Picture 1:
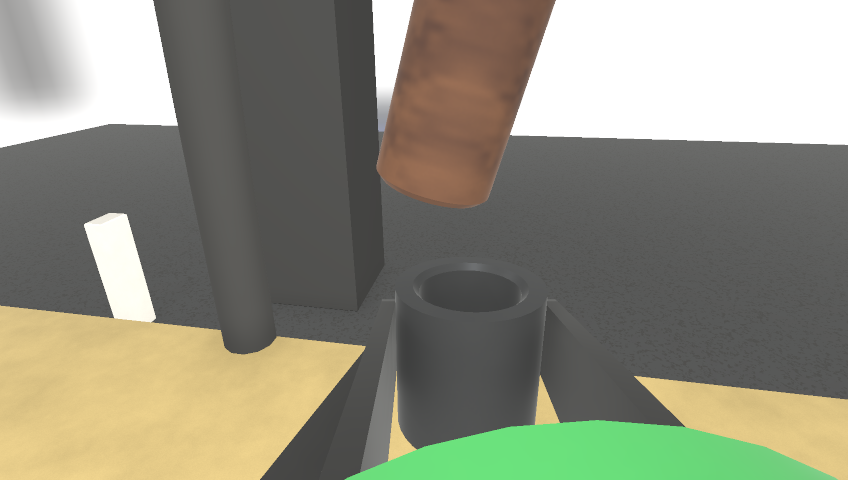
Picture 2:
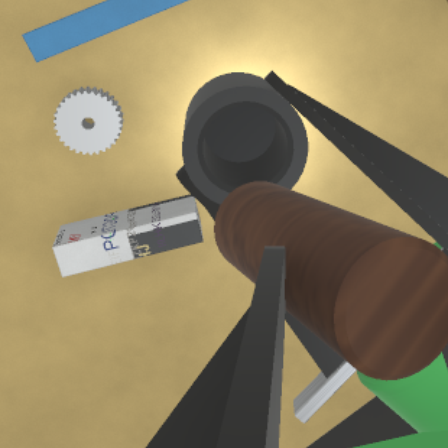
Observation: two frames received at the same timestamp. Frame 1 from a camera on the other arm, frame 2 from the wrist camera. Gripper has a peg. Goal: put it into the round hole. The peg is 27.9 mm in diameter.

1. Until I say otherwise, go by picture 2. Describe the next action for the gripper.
Tilt the peg's rear end 14° to the left and 7° toward the bottom of the picture, pivoting on its leading end. Move the peg 0.8 mm to the left and 17.1 mm toward the top of the picture. Then push it straight in.
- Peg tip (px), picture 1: (431, 186)
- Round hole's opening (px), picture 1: (470, 284)
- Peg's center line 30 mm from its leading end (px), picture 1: (467, 57)
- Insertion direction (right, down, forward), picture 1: [0.00, 0.94, 0.33]
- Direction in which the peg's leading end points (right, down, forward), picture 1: [-0.25, 0.88, 0.41]
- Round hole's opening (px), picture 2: (246, 149)
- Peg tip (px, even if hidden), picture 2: (256, 225)
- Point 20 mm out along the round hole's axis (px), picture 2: (250, 162)
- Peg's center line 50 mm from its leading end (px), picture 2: (323, 264)
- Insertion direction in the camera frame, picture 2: [-0.16, -0.23, 0.96]
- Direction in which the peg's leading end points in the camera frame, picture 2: [-0.39, -0.10, 0.92]
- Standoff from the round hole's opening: 32.0 mm
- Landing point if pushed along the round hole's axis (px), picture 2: (249, 196)
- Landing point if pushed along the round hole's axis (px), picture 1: (430, 304)
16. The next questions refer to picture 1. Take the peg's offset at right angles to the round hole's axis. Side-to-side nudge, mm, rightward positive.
10.8 mm
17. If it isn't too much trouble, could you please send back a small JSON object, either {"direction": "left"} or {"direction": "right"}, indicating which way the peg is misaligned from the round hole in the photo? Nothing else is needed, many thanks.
{"direction": "left"}
